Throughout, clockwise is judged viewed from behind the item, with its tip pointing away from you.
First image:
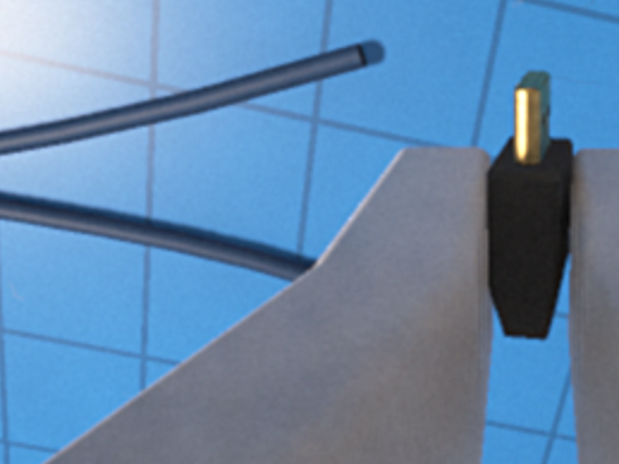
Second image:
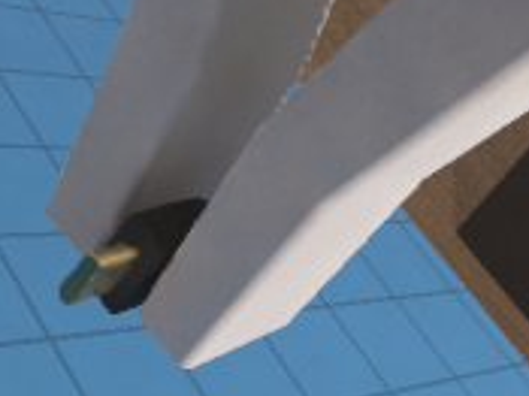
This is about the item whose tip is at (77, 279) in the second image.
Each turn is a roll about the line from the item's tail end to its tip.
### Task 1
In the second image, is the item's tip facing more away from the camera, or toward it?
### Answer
Toward

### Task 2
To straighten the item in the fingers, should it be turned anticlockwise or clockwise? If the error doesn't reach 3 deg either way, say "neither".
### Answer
Clockwise
